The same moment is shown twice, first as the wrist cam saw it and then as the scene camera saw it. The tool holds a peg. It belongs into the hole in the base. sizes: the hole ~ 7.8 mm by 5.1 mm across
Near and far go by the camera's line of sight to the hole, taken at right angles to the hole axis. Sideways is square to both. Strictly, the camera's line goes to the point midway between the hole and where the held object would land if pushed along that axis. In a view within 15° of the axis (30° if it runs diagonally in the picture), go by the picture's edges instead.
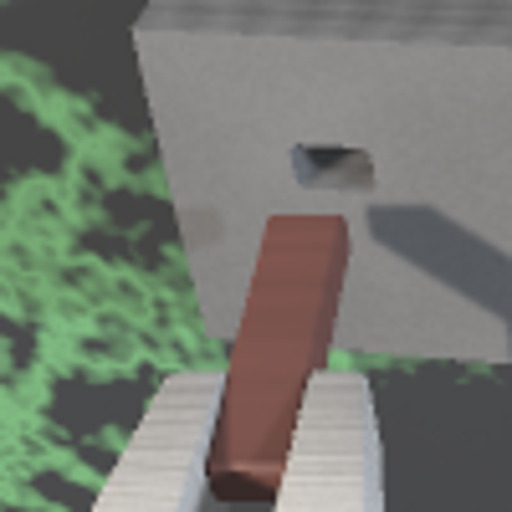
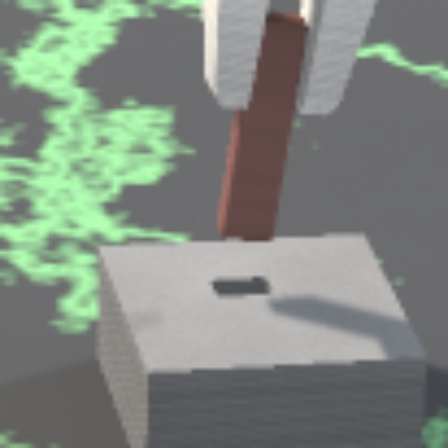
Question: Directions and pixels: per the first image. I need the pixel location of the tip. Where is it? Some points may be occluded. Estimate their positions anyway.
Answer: x=310, y=229

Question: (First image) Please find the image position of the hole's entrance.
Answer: x=332, y=168

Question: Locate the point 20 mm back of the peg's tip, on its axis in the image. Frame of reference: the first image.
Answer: x=272, y=391

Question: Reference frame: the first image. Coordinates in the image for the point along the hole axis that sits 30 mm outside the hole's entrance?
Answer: x=233, y=401

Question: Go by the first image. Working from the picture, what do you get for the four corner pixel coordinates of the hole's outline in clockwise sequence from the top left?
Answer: x=288, y=143, x=369, y=148, x=377, y=193, x=296, y=187

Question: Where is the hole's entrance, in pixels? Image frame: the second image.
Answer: x=241, y=286

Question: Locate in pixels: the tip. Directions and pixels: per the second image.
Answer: x=244, y=235

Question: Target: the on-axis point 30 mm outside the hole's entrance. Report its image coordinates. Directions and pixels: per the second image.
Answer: x=248, y=73

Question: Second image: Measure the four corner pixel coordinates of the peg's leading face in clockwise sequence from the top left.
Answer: x=219, y=227, x=264, y=231, x=269, y=242, x=224, y=239

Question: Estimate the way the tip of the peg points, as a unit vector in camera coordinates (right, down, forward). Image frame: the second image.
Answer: [-0.20, 0.81, 0.54]

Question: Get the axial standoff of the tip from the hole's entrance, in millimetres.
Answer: 7.8 mm

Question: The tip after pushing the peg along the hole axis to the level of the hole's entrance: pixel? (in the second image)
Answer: x=242, y=289

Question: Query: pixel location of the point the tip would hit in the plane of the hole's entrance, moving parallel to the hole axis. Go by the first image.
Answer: x=333, y=175

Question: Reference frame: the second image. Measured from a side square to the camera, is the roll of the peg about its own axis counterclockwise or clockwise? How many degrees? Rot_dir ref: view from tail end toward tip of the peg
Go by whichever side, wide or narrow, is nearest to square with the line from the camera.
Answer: Can't tell exactly from this view: probably between 6° clockwise and 32° counterclockwise. A closer look or another angle would help.

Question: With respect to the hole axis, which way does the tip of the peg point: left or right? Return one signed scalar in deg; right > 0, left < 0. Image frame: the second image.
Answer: -7

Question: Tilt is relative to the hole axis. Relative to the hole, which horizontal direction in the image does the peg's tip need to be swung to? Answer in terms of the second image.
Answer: Right

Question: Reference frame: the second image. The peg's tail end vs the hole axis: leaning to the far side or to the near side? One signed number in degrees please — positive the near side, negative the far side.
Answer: -1

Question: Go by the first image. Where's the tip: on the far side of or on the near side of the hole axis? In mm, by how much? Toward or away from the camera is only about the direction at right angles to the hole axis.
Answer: Far side, 0.7 mm
